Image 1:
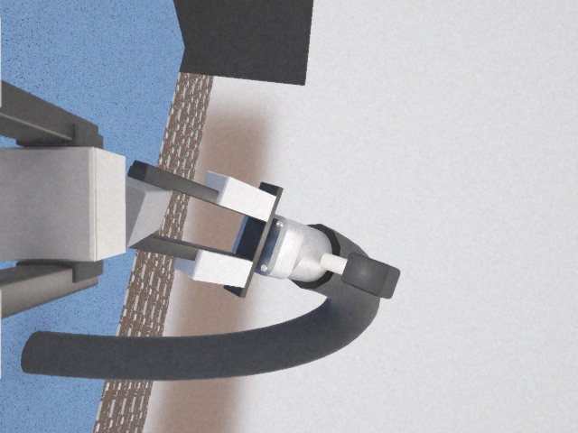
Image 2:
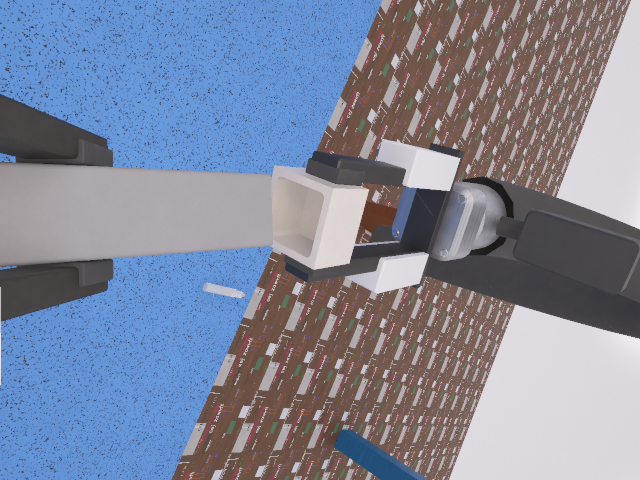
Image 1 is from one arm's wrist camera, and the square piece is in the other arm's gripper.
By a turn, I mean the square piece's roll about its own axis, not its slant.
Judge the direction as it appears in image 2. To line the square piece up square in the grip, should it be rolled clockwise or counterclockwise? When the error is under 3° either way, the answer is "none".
none

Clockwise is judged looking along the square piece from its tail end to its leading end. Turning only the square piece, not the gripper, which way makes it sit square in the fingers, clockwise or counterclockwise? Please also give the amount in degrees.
0°

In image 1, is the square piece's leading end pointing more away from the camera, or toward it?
Toward

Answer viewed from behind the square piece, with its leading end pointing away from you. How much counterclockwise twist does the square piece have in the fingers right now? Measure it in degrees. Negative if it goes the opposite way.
0
